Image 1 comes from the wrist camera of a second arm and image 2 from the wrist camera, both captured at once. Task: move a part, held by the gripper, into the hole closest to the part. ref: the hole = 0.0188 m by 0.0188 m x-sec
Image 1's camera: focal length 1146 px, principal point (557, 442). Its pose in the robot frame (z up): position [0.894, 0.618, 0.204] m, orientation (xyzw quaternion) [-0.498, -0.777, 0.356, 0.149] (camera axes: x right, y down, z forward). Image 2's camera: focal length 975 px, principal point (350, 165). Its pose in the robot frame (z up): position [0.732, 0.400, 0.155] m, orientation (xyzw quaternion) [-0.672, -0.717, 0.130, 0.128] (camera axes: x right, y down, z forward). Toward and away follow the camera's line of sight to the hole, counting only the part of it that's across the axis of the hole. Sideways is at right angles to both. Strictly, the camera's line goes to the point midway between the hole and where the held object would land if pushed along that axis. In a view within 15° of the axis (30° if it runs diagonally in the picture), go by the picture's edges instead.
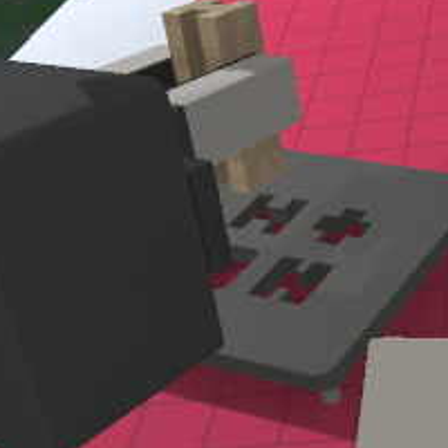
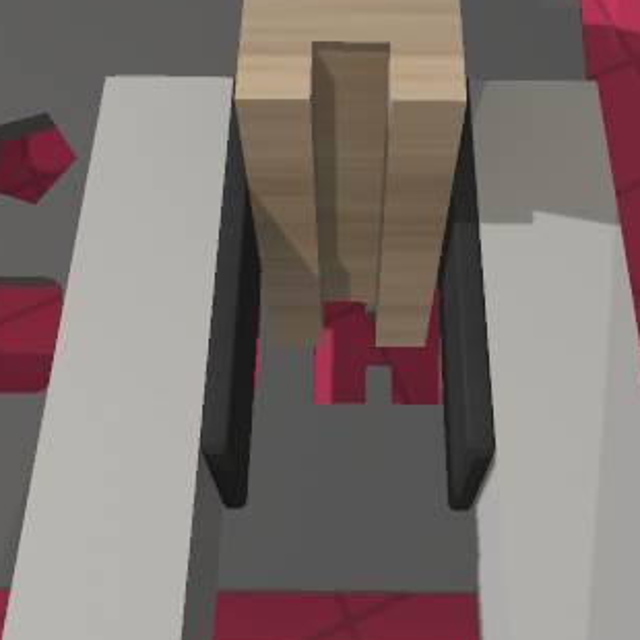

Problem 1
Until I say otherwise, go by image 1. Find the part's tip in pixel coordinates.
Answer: (243, 178)

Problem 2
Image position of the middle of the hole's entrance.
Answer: (291, 279)

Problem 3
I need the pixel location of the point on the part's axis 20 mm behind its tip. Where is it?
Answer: (228, 105)

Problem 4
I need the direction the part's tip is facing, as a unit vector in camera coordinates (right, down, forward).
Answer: [0.04, 0.83, 0.55]

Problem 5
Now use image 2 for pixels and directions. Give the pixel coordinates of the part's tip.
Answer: (349, 278)

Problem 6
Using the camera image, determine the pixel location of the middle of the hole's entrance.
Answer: (379, 337)

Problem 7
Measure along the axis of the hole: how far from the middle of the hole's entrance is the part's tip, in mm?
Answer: 33.2 mm

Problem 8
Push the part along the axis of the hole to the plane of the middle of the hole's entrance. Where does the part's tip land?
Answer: (347, 335)

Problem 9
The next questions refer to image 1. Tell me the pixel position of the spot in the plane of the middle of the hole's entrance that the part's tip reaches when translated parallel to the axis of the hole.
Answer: (279, 276)

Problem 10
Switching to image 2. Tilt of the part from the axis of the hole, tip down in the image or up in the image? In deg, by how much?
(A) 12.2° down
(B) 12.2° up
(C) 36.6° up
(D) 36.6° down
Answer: A

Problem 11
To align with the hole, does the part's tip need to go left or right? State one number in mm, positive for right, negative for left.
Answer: 4.6

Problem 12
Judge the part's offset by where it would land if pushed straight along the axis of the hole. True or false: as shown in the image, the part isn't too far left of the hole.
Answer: False

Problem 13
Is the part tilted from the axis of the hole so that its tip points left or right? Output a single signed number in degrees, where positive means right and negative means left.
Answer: 0.3

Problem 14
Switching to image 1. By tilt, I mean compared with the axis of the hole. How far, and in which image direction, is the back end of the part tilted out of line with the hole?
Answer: 8.4° to the right
